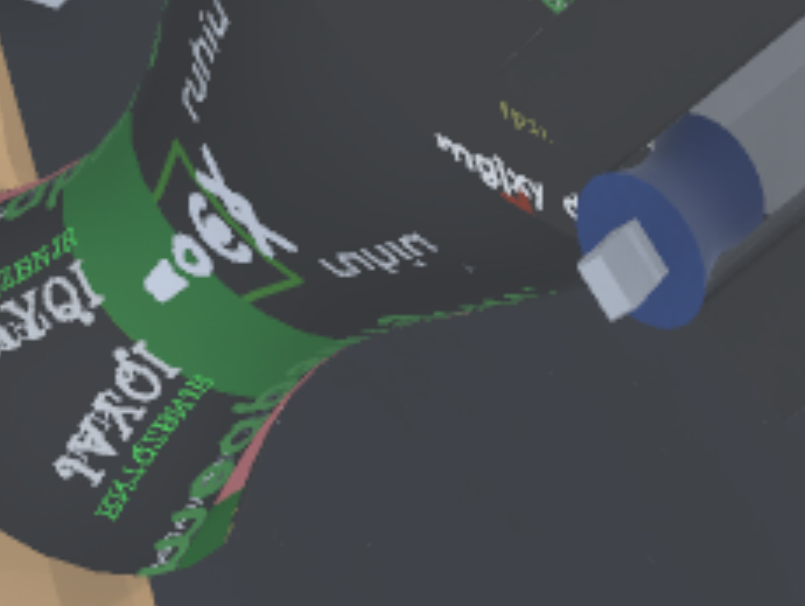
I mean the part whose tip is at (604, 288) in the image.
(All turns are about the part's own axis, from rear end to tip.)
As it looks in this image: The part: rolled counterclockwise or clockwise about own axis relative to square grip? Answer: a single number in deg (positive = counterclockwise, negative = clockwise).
-8

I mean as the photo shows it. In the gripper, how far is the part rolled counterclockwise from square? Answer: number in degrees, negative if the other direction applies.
-8
